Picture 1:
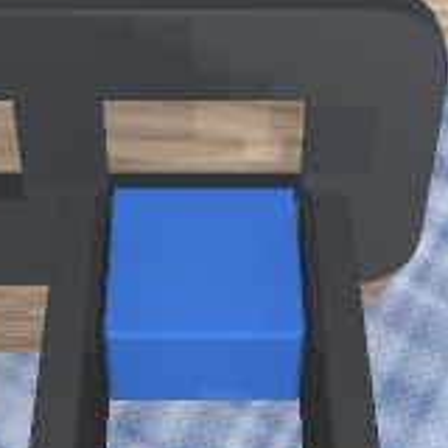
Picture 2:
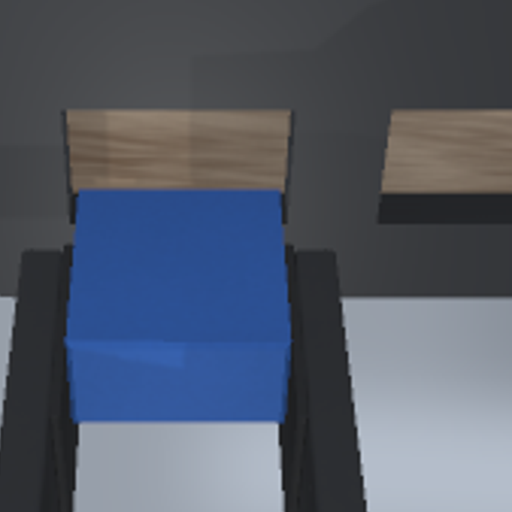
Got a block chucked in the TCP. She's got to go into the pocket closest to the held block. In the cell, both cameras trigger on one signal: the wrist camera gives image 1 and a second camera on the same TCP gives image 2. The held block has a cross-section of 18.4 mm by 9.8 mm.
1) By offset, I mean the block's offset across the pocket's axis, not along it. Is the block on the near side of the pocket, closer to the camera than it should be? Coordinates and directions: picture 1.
No
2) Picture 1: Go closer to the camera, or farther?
Closer.
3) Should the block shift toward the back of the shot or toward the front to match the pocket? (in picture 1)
Toward the front
